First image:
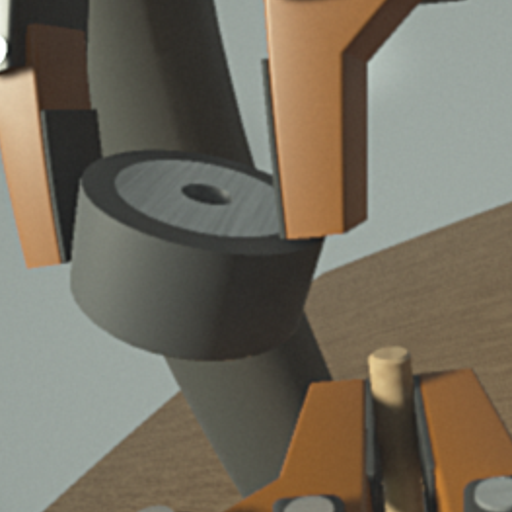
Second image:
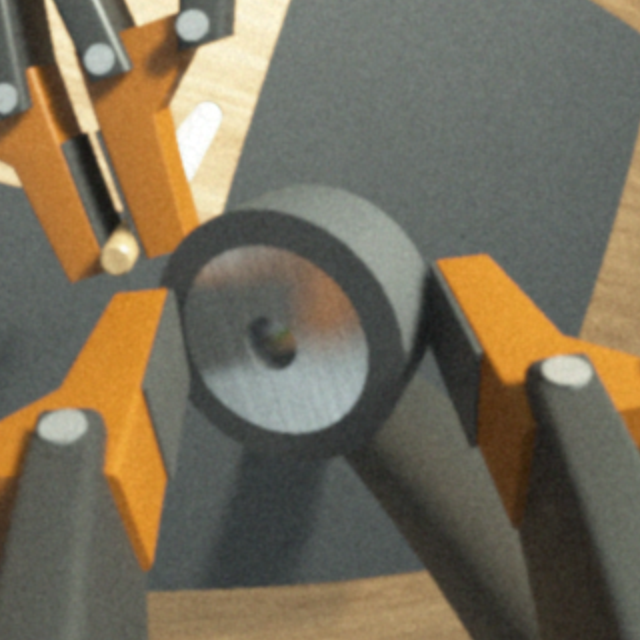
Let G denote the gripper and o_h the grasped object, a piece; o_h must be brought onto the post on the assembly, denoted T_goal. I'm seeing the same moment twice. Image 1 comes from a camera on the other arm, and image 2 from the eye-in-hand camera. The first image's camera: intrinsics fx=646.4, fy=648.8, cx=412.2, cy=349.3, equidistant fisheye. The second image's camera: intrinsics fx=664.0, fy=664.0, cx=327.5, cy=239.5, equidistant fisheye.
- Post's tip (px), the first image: [389, 352]
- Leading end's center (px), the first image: [186, 293]
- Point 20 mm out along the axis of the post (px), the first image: [375, 197]
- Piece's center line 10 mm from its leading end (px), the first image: [198, 232]
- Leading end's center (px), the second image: [318, 301]
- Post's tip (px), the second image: [115, 260]
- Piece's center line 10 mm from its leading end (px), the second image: [290, 326]
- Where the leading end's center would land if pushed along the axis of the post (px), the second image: [316, 280]
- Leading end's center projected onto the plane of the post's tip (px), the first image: [195, 340]
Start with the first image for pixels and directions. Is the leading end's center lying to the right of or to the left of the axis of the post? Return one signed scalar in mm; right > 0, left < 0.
-27
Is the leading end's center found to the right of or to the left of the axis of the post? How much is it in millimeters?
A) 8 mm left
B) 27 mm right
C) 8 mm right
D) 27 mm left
D
